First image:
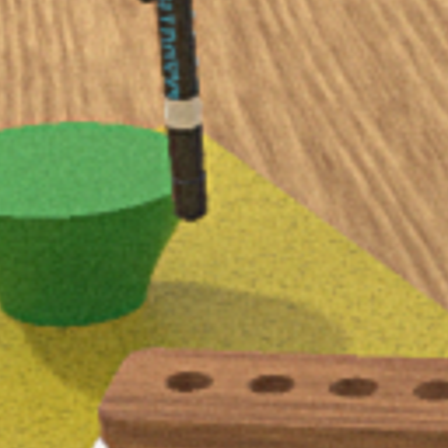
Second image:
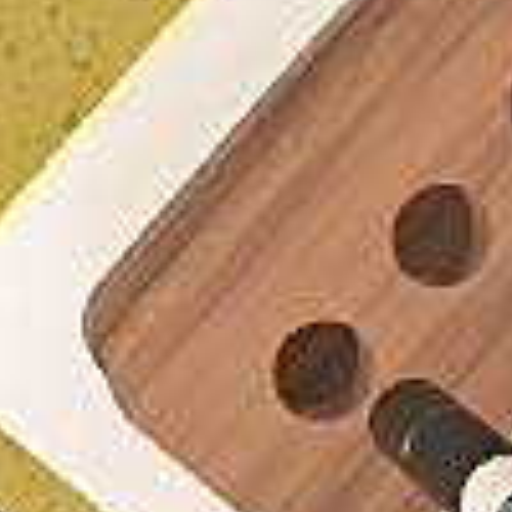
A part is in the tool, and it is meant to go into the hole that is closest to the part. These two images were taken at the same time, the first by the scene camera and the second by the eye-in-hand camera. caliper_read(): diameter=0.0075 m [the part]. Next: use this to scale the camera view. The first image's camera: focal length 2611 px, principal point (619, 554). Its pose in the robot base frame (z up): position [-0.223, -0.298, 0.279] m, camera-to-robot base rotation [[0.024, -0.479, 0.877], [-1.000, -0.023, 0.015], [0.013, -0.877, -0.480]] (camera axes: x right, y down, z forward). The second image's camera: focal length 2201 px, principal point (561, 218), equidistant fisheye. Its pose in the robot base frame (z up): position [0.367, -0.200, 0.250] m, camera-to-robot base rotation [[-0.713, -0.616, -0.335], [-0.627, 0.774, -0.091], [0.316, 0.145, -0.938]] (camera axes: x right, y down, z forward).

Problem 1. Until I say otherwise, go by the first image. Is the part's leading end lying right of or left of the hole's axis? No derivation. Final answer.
Right
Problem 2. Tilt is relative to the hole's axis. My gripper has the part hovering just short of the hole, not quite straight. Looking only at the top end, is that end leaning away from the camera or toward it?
Toward the camera.
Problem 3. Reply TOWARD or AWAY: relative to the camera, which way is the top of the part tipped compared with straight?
TOWARD
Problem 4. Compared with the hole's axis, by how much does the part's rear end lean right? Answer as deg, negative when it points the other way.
-1
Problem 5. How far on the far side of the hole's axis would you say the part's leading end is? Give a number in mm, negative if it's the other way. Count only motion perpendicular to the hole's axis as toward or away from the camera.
3
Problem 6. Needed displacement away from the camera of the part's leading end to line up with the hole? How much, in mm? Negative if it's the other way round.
-3
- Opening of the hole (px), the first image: (188, 381)
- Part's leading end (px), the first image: (191, 216)
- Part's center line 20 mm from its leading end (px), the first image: (184, 132)
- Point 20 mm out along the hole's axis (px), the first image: (182, 298)
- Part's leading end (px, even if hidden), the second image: (406, 417)
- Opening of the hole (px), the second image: (324, 371)
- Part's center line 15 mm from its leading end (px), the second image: (470, 470)
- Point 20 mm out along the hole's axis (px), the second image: (370, 416)
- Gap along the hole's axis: 38 mm
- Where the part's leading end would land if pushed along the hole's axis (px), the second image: (314, 331)
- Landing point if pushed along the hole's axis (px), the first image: (202, 375)
